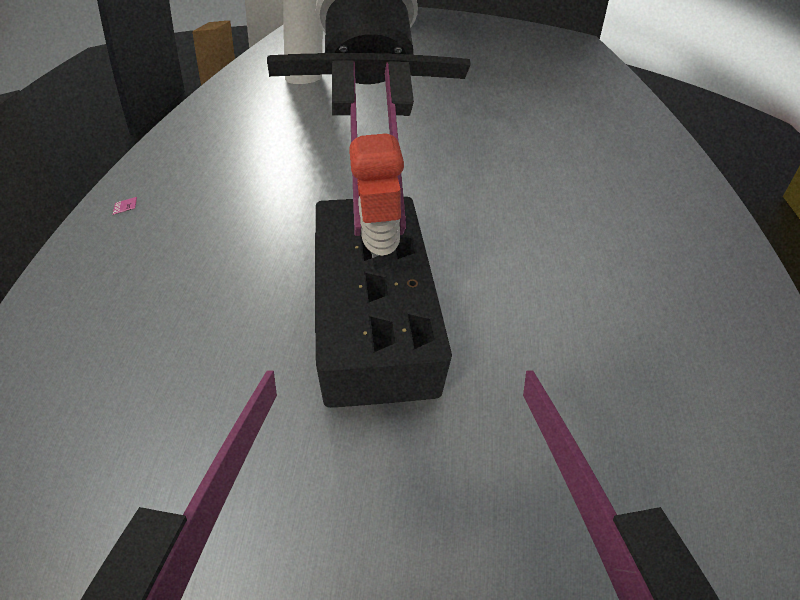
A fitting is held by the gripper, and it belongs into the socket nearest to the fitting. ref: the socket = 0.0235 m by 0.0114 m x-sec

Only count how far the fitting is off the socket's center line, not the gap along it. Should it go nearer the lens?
Yes
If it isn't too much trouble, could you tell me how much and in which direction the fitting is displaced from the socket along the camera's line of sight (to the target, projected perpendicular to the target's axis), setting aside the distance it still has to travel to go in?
6 mm away from the camera
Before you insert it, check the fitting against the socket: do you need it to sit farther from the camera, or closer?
Closer
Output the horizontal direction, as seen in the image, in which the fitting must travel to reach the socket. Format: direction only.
left
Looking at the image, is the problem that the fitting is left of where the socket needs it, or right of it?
It's right of it.
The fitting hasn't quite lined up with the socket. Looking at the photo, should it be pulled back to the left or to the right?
It should be pulled back to the left.
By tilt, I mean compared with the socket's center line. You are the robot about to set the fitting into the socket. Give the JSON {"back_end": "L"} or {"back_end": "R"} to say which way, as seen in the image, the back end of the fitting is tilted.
{"back_end": "L"}
